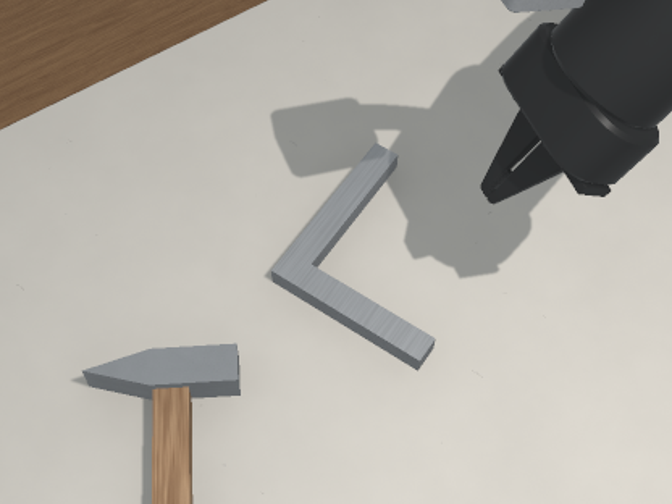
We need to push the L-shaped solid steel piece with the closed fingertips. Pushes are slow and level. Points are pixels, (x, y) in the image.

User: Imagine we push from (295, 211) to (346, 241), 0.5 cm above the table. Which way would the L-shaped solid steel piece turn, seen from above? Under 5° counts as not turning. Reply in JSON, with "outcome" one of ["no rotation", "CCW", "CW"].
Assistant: {"outcome": "CW"}
